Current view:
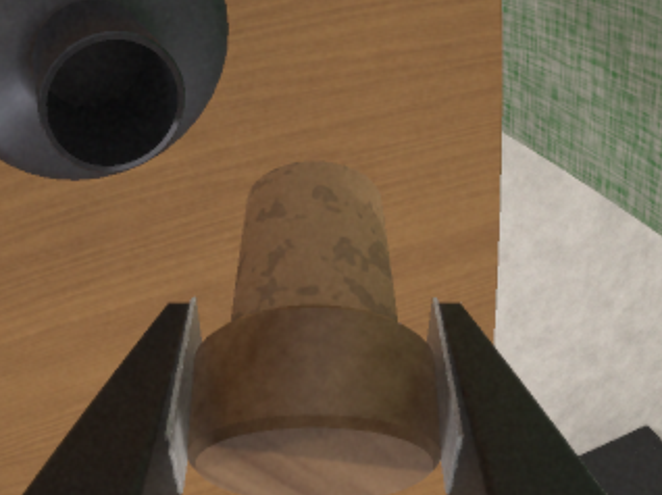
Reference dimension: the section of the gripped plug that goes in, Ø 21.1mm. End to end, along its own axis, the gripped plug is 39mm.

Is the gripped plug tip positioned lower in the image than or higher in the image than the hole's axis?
lower
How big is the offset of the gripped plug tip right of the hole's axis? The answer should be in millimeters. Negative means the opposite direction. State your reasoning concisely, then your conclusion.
Tip at x=314, y=205, hole at x=112, y=104
Gap along the axis ≈ 32.0 mm
Pushed straight in, it lands at x=248, y=133
Its miss has a component of 133.9 px right
Scale that way ≈ 5.81 px/mm
Offset = 133.9 / 5.81 = 23.0 mm
So: 23.0
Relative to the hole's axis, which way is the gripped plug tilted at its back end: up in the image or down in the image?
down
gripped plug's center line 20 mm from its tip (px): x=314, y=330
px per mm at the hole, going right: 6.0
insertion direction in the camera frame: [-0.36, -0.57, 0.74]
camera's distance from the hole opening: 12.7 cm
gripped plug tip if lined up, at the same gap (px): x=144, y=171
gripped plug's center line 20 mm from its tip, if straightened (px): x=374, y=273
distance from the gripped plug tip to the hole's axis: 24.8 mm
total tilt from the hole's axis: 33 degrees
